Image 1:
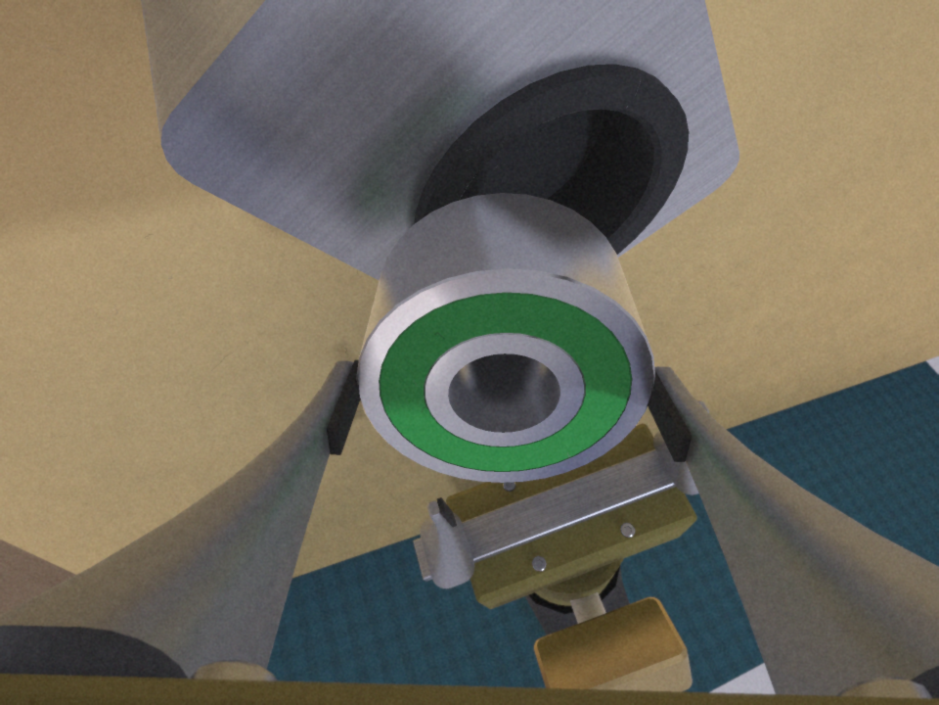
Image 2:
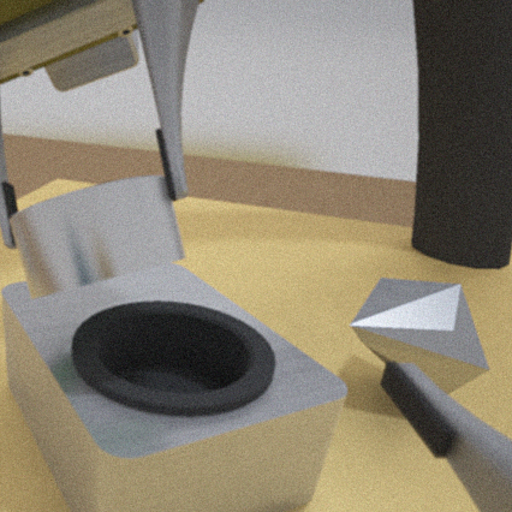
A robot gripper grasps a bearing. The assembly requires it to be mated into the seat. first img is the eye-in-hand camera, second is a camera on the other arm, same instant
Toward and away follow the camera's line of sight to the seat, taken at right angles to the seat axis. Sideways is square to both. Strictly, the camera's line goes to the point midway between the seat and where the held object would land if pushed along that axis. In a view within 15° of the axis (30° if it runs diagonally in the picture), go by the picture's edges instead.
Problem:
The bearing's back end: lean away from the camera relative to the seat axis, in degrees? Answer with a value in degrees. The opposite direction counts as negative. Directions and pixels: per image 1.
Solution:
-27
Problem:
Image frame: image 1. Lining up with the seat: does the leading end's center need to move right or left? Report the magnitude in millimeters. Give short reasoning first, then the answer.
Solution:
Leading end at x=500, y=308, seat at x=555, y=213
Gap along the axis ≈ 18.4 mm
Pushed straight in, it lands at x=464, y=236
Its miss has a component of 90.3 px left
Scale that way ≈ 5.05 px/mm
Offset = 90.3 / 5.05 = 17.9 mm
So: 17.9 mm right
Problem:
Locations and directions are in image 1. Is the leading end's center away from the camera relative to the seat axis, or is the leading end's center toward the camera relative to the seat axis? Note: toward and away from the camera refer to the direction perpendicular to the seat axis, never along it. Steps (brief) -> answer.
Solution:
Image 1: leading end at x=500, y=308, seat at x=555, y=213
Image 2: leading end at x=108, y=278, seat at x=172, y=345
Let g be the gap along the axis, d the offset away from image 1's camera, and s the offset to the right in image 1
s ≈ -17.9 mm
In image 1 it looks 8.8 mm out along the axis: 0.81 g + 0.59 d + 0.06 s = 8.8
In image 2 it looks 16.5 mm out along the axis: 0.86 g - 0.47 d + 0.19 s = 16.5
Solving: g = 18.4 mm, d = -8.6 mm
So: Toward
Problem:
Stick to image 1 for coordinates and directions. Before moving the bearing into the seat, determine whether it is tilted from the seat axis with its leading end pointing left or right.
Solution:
Right
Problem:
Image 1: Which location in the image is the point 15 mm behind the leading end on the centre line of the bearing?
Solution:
x=502, y=364
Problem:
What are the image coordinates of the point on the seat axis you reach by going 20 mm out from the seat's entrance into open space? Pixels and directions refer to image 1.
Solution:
x=600, y=287
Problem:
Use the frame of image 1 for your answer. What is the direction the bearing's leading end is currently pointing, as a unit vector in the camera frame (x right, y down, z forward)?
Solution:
[0.02, -0.65, 0.76]
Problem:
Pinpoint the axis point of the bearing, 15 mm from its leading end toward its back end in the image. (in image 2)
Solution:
x=94, y=225
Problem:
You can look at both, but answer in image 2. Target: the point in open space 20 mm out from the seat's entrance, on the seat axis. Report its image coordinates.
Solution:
x=179, y=282
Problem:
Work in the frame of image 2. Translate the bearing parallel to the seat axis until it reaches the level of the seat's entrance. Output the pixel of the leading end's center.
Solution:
x=106, y=335
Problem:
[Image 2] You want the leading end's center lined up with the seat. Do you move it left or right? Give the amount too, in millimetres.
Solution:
19.7 mm right
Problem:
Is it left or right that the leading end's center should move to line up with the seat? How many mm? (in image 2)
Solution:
19.7 mm right
